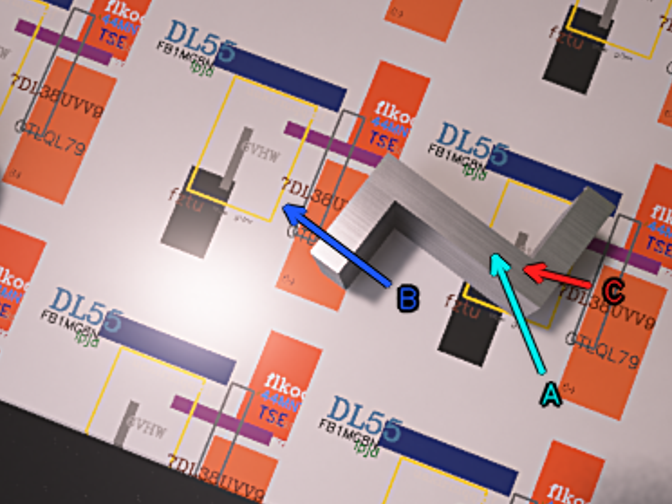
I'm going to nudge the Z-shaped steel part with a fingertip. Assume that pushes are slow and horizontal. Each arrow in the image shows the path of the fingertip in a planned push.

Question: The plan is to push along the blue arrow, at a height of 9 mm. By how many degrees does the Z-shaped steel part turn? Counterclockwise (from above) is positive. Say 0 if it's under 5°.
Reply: -31
